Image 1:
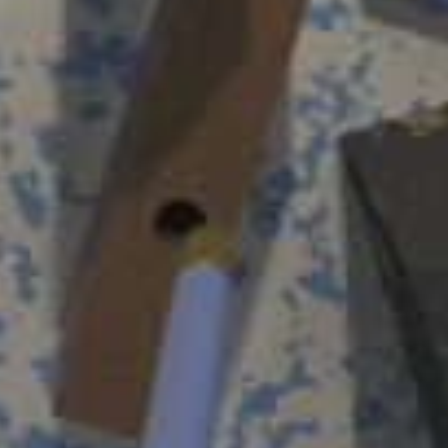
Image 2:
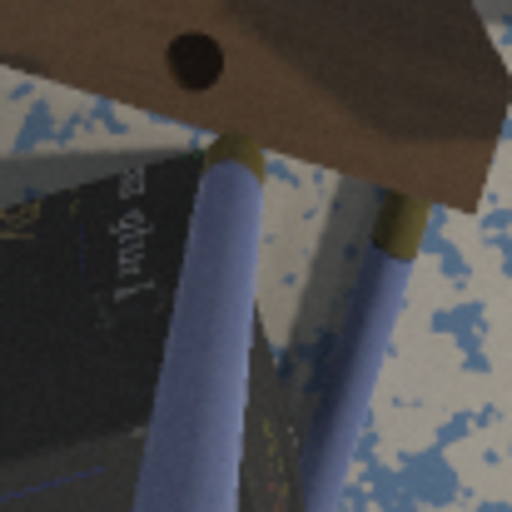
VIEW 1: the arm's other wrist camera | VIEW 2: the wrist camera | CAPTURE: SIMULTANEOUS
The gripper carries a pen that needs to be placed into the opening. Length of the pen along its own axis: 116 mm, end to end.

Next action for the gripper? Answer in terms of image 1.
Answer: Swing the pen's tail end 10° to the right and 6° nearer to the camera, pivoting on its leading end. Shift the pen 4.5 mm to the left and 4.8 mm further from the camera. Then push it straight in.
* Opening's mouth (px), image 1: (180, 225)
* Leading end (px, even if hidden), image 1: (209, 248)
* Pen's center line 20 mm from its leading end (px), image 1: (196, 326)
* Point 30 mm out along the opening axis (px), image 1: (189, 309)
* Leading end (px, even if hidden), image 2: (235, 161)
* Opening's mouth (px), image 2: (193, 61)
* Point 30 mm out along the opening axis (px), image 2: (200, 173)
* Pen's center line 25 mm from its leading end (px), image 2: (223, 244)
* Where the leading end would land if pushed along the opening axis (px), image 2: (227, 85)
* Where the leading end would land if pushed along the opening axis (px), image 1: (200, 196)
